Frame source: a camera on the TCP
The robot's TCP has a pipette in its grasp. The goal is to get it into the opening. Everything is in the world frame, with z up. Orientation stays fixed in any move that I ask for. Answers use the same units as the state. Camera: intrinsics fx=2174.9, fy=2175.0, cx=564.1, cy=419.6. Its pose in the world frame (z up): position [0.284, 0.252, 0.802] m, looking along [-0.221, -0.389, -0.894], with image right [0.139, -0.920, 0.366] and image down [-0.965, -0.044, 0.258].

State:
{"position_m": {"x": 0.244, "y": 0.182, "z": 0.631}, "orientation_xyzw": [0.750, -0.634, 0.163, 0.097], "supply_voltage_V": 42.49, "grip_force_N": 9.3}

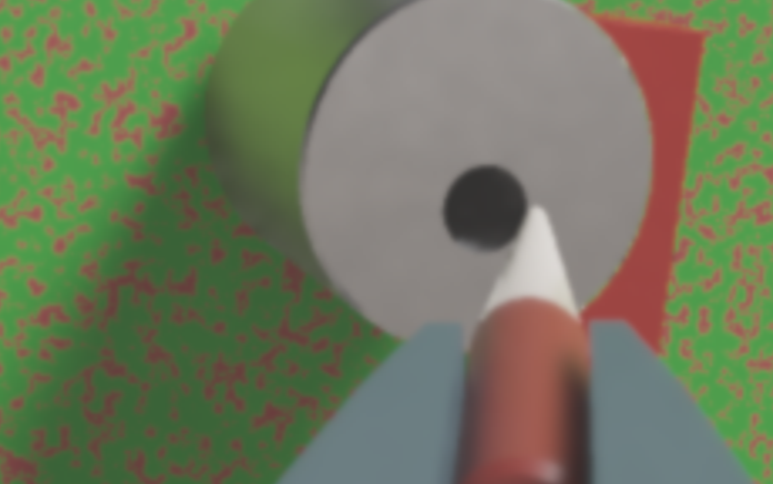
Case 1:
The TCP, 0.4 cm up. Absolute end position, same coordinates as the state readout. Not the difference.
{"x": 0.244, "y": 0.182, "z": 0.635}
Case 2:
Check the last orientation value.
[0.750, -0.634, 0.163, 0.097]
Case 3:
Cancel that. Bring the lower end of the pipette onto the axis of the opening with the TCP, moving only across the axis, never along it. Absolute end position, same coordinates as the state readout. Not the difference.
{"x": 0.242, "y": 0.182, "z": 0.631}
